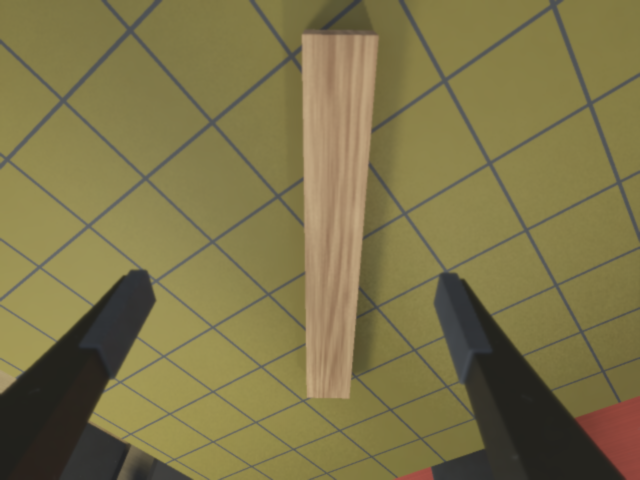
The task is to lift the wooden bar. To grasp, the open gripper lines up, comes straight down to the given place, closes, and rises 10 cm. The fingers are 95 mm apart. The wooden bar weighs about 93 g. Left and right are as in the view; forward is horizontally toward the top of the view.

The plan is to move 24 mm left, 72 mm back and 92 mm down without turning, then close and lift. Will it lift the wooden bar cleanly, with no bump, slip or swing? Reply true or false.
false

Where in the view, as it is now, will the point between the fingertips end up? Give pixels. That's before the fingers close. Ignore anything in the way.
(269, 280)

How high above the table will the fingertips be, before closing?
9 mm
